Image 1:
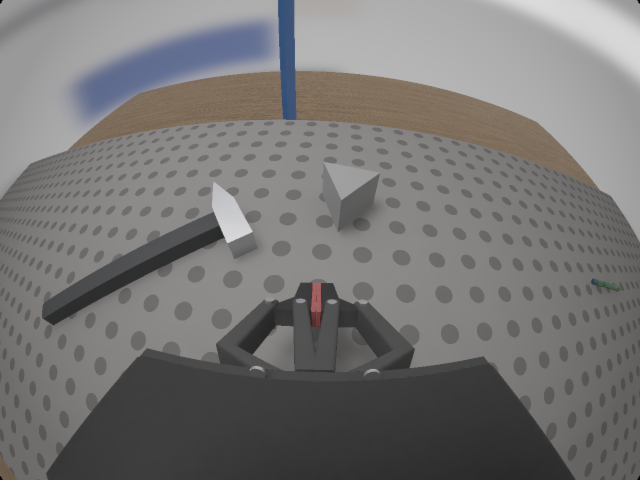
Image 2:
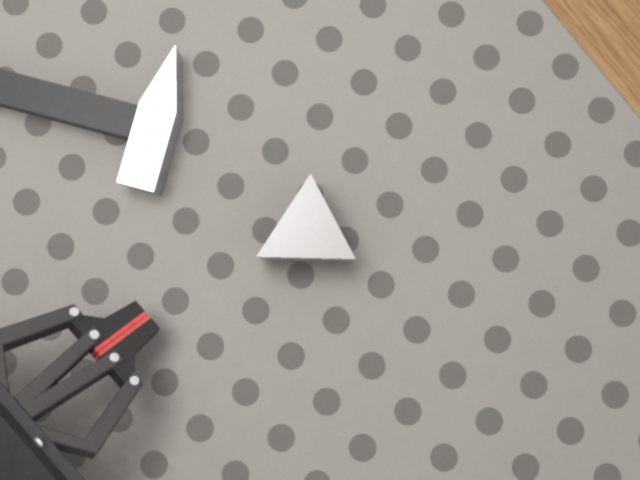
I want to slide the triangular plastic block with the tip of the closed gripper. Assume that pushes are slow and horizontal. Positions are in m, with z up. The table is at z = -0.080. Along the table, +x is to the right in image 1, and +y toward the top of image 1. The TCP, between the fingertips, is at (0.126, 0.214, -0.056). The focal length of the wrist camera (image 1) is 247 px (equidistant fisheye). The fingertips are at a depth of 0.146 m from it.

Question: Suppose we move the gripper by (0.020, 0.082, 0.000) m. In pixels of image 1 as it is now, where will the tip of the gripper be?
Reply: (342, 197)

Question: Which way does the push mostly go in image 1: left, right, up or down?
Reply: up

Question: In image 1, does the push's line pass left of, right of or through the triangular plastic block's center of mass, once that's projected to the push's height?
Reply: Through it

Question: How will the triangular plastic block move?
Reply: It slides along with almost no turn.

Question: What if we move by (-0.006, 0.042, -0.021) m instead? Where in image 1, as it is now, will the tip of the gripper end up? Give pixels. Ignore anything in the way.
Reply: (308, 253)

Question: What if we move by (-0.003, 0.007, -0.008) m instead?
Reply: (311, 285)

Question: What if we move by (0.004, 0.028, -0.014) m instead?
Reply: (322, 263)

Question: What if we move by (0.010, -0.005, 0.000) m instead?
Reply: (333, 297)

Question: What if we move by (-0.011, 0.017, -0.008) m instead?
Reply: (300, 272)
